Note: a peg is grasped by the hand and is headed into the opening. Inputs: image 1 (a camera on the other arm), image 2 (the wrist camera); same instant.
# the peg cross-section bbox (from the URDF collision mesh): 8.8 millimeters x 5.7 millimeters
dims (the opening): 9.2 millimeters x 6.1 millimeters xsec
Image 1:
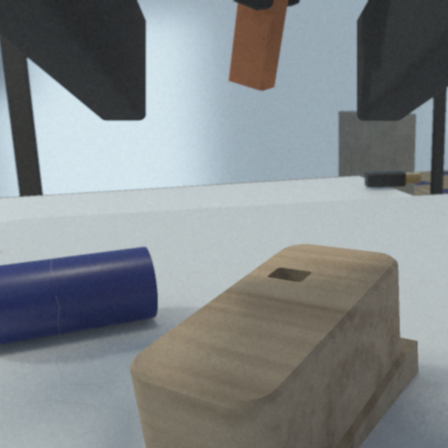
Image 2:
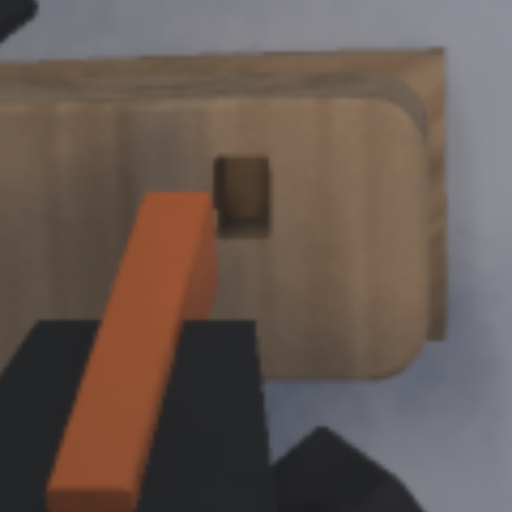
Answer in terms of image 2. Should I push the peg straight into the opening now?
Not yet. Swing the peg's back end 17.1° toward the top of the picture, pivoting on its tip. Move the peg 0.0049 m toward the bottom of the picture. Then slide it straight in.
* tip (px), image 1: [251, 83]
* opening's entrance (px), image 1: [289, 274]
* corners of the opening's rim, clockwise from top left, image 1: [266, 276], [279, 267], [313, 272], [300, 282]
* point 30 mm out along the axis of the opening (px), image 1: [277, 148]
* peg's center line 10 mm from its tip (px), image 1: [258, 35]
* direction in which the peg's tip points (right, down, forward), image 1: [-0.12, 0.86, 0.49]
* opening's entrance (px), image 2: [242, 197]
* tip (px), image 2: [181, 238]
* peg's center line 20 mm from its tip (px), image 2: [143, 373]
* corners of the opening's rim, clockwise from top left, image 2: [212, 156], [269, 155], [271, 239], [215, 240]
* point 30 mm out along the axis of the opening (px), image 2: [206, 259]
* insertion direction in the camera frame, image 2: [-0.02, -0.26, 0.96]
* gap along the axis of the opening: 0.0439 m
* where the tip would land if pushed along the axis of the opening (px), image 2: [239, 153]
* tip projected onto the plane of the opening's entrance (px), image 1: [271, 272]

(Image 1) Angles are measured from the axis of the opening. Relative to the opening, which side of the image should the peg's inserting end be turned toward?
Right

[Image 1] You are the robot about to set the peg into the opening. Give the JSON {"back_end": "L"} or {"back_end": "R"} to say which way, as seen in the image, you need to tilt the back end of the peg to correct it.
{"back_end": "L"}
